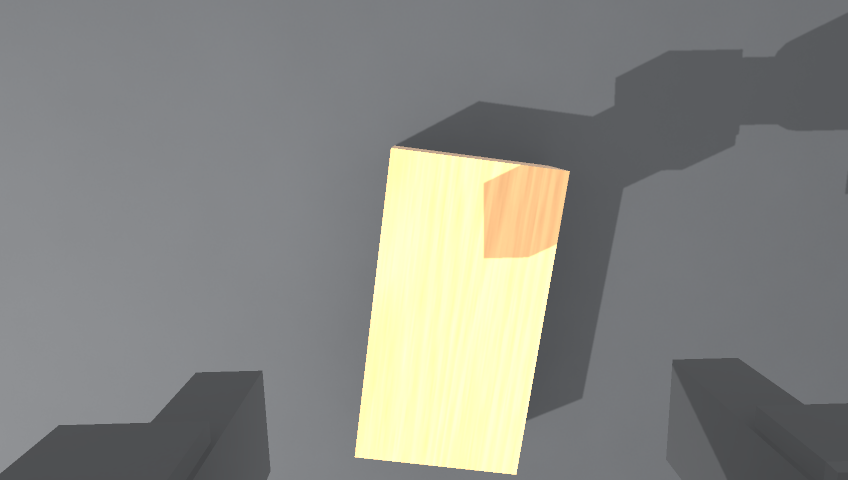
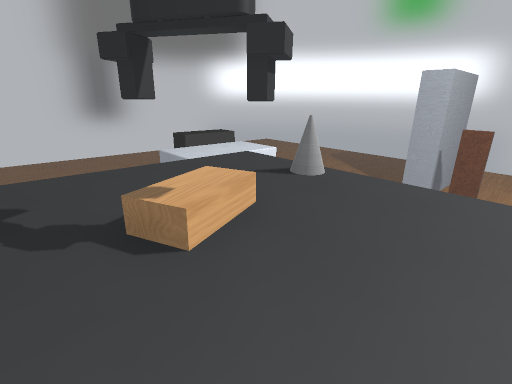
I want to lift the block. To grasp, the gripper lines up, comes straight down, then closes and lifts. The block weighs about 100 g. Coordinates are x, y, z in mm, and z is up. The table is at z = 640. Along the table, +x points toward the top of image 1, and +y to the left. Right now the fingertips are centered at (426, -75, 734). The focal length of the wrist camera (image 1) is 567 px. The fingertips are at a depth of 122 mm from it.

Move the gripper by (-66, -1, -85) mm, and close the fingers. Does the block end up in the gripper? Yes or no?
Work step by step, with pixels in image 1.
Open fingertips: (336, 466) and (559, 460)
Their height above the table: 8 mm
Way in: clear.
The fingers overlap it by 22 mm from their tips.
They meet a corner or a slope.
That's too steep for friction to hold.
Answer: No

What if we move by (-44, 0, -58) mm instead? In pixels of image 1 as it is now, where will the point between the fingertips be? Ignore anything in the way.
(450, 452)

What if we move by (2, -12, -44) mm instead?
(495, 332)
